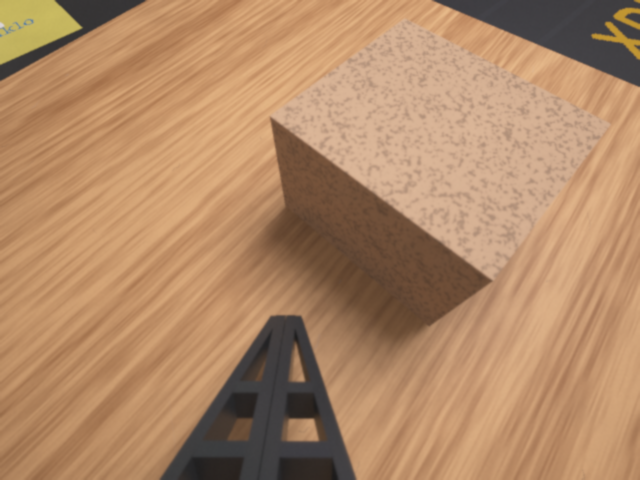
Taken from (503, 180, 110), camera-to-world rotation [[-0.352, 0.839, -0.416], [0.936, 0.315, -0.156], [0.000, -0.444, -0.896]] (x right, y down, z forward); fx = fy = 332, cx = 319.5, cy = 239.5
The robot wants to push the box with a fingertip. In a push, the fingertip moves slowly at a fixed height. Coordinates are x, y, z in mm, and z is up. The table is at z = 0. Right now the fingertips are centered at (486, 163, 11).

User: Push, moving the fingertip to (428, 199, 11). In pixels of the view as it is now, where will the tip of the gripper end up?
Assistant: (446, 202)

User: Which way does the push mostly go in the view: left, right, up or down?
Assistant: right

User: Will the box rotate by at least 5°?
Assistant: Yes
